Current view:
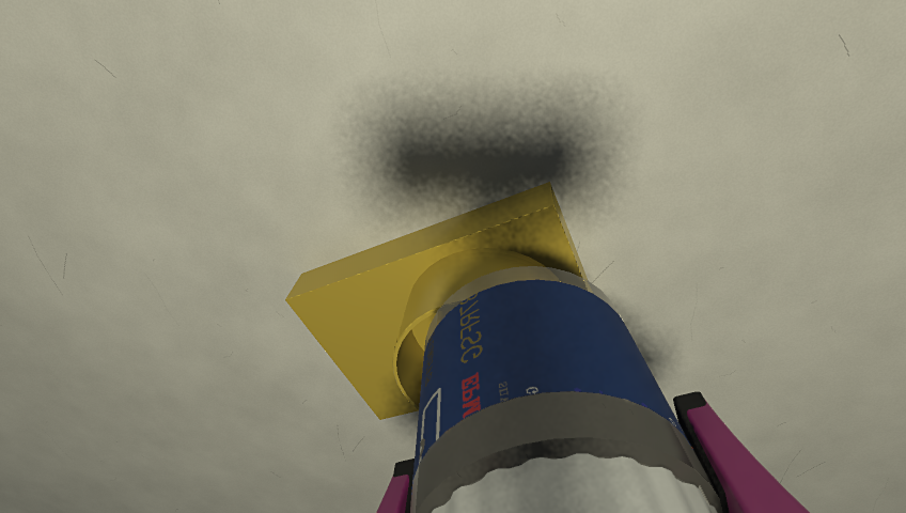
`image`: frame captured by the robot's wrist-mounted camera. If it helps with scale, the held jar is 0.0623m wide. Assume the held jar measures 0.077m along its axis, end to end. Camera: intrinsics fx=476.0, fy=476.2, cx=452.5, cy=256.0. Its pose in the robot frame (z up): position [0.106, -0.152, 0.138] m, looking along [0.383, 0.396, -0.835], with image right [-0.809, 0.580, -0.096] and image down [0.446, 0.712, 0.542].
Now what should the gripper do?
Swing the held jar's rear end 6 degrees to the left and 5 degrees further from the camera, pivoting on its leading end. Move the held jar 13 mm to the left and 29 mm further from the camera. Then slide it straight in.

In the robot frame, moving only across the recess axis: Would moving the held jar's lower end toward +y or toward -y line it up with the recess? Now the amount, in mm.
+y, 17 mm

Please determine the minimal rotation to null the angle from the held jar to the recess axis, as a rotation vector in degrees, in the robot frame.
[-2, 8, 0]

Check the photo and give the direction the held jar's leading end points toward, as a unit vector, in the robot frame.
[0.13, 0.03, -0.99]
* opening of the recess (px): (485, 374)
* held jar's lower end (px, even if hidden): (523, 349)
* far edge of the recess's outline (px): (486, 432)
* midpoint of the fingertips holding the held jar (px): (547, 452)
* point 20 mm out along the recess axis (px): (482, 418)
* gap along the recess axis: 16 mm
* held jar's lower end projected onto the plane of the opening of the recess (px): (522, 317)
